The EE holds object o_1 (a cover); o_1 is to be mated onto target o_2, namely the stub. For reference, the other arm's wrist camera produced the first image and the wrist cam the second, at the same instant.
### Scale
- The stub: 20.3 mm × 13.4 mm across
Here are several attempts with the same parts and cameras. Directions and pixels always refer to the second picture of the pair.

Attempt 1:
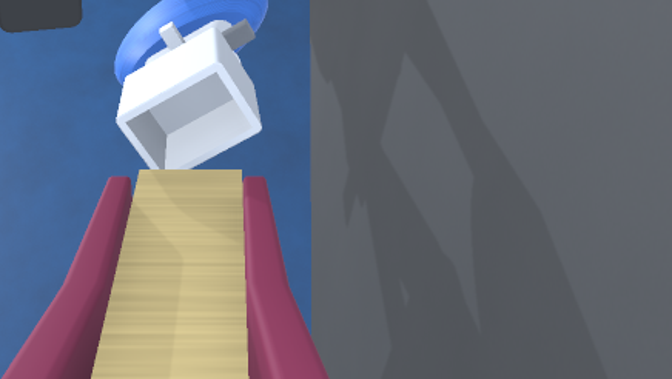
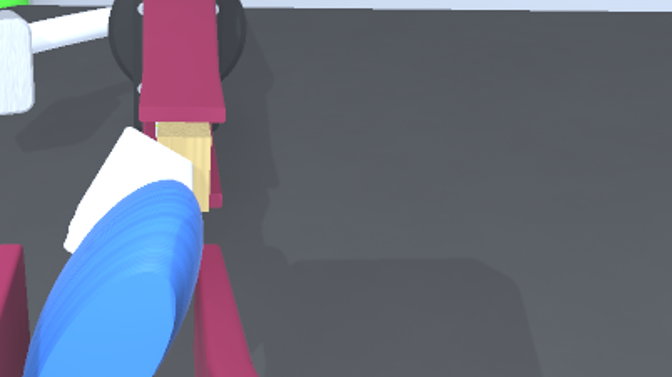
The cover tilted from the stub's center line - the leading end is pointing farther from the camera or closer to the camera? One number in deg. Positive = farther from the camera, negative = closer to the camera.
3
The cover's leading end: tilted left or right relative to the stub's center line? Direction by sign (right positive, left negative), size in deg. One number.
1
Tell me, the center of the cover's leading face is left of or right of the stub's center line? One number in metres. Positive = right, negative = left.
-0.012
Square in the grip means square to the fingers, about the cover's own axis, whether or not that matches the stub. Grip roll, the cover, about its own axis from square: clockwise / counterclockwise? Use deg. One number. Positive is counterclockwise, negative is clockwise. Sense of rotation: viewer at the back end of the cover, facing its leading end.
-31
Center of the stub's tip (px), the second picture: [183, 175]
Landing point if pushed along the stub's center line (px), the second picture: [136, 171]

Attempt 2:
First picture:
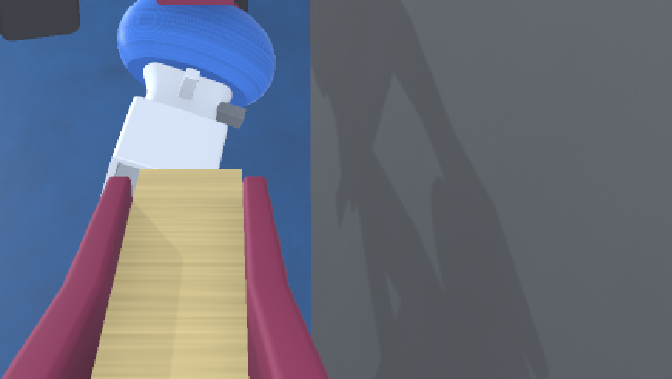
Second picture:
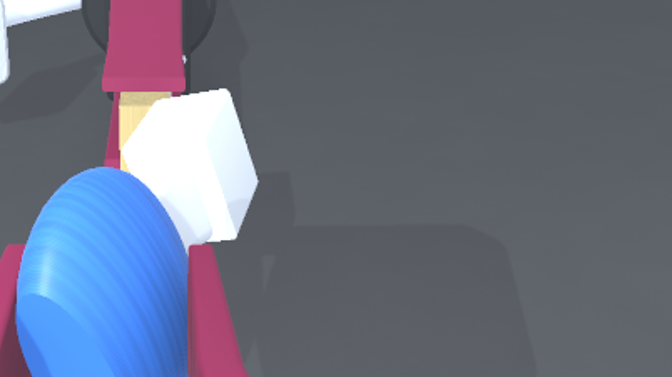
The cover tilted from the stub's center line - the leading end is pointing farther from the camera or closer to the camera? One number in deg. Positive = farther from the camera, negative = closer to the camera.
-8
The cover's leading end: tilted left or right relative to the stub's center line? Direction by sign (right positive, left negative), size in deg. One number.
19
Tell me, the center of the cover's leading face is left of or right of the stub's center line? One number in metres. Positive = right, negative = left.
0.015
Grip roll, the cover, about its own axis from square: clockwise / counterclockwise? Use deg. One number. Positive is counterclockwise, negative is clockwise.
20
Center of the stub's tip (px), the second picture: [145, 142]
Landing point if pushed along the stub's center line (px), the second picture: [200, 105]
